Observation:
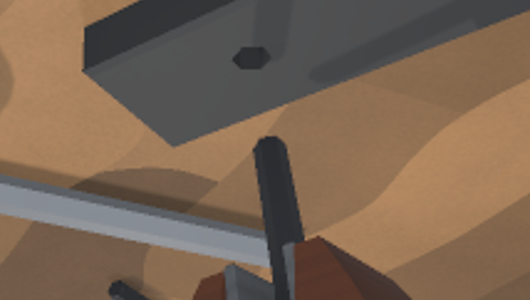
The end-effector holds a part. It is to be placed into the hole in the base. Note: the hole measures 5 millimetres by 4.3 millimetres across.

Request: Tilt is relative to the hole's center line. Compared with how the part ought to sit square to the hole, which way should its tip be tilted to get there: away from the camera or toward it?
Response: Toward it

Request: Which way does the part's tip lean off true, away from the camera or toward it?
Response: Away

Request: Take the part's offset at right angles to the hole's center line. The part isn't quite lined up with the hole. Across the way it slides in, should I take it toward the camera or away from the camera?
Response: toward

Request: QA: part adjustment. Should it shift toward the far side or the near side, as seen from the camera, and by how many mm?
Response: Near side, 7.9 mm

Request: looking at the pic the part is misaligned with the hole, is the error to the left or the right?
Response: to the right

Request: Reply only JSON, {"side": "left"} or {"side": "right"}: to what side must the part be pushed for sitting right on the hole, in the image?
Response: {"side": "left"}

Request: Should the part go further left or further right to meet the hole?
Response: left
